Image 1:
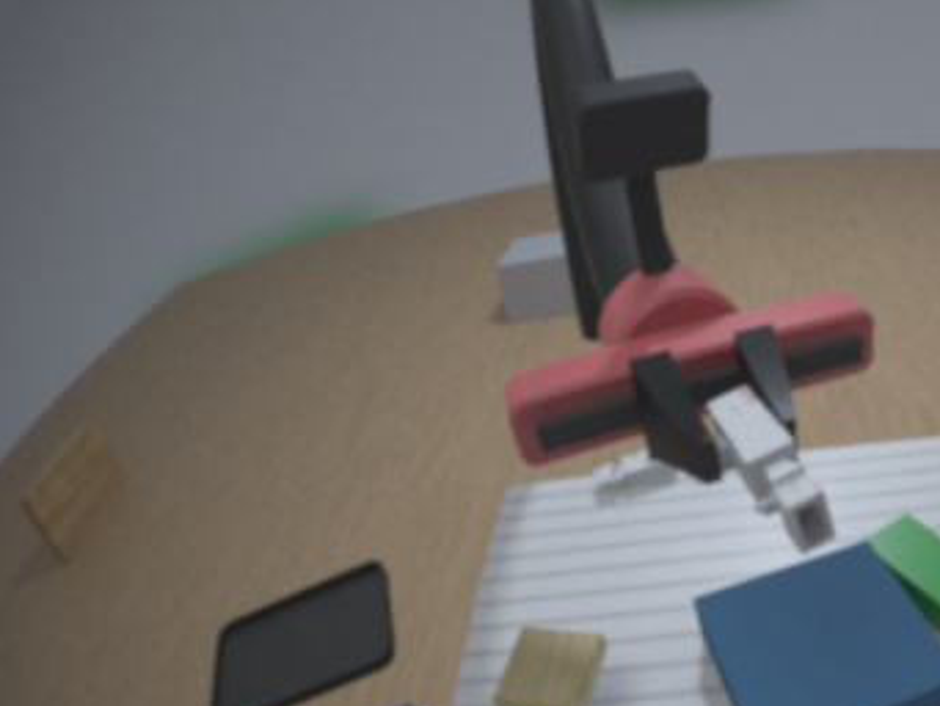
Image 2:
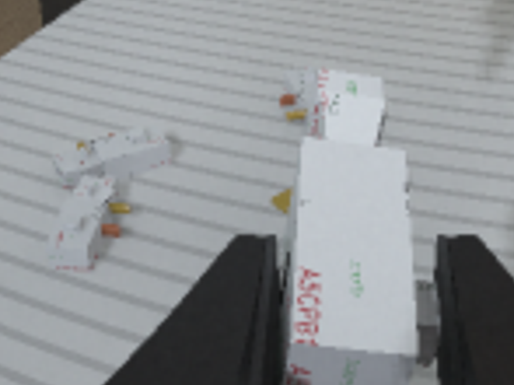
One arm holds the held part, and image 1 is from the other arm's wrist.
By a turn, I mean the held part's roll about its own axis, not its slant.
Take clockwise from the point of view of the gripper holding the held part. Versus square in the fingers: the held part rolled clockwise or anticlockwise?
Clockwise

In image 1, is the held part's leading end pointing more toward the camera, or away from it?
Toward

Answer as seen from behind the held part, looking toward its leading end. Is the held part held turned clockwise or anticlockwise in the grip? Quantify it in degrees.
Clockwise, 10 deg

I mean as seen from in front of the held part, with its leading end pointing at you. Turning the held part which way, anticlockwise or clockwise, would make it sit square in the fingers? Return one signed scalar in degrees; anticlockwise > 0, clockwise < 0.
-10
